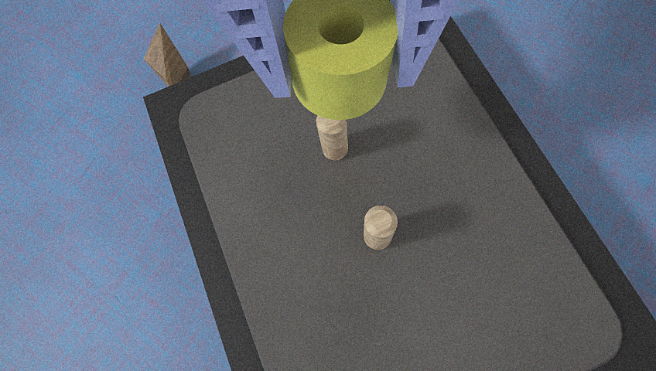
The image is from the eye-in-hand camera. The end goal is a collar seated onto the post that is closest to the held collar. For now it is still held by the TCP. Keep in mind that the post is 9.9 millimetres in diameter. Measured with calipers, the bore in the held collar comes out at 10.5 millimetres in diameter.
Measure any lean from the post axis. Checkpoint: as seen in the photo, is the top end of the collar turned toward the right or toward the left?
right

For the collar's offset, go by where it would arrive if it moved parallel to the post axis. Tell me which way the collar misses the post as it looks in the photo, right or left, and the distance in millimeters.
Right, 4 millimeters

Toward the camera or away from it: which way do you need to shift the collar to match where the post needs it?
Toward

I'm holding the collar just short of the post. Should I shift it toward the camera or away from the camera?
I should shift it toward the camera.

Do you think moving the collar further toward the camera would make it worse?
No
